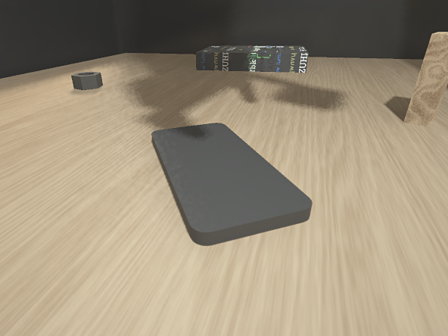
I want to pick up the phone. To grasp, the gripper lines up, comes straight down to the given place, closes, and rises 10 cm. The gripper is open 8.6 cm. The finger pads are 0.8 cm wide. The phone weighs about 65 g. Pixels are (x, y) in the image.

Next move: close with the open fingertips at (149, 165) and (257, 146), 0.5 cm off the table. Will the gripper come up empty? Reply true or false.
false
